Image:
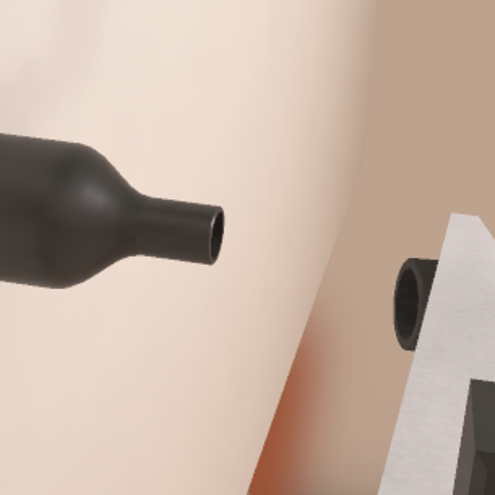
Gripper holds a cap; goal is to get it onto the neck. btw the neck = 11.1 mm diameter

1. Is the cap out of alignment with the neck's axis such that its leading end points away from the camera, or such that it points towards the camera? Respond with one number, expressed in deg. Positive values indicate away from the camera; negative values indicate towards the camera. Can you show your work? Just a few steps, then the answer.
If it were straight, the cap would be seen about 90° from end-on
It's seen about 108° from end-on
Its back end leans 108 - 90 = 18° away from the camera, so its leading end points towards the camera
Answer: -18
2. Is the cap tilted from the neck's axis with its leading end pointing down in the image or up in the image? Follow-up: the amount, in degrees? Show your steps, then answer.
Leading end at (406,303)
10 mm back along its center line: (458,307)
If it were straight, that would be at (462,311)
The difference has a component of 3.4 px up in the image
At about 5.6 px/mm, that's 3.4 / 5.6 = 0.6 mm
Its back end leans asin(0.6 / 10) = 3° that way, so its leading end points down in the image
Answer: down, 3°
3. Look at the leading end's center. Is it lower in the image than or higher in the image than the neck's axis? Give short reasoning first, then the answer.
Leading end at (406,303), neck at (217,235)
Gap along the axis ≈ 36.4 mm
Pushed straight on, it lands at (210,276)
Its miss has a component of 40.7 px down in the image
Scale that way ≈ 5.46 px/mm
Offset = 40.7 / 5.46 = 7.5 mm
Answer: lower
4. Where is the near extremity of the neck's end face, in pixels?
(210,234)
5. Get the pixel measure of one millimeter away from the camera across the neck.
1.2
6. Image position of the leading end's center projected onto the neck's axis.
(411,262)
